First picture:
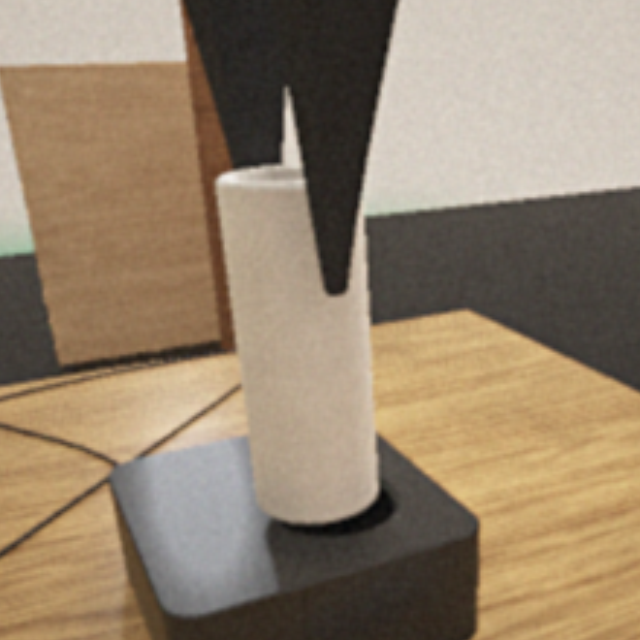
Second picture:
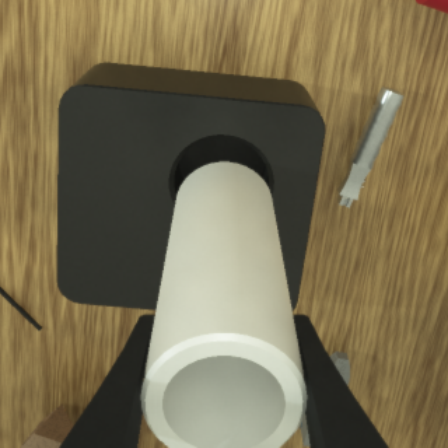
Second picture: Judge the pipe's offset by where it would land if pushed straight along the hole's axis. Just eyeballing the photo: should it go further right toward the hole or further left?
It should go further left.
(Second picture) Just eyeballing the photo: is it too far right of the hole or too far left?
It's too far right.
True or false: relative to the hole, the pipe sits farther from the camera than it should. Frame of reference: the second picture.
True
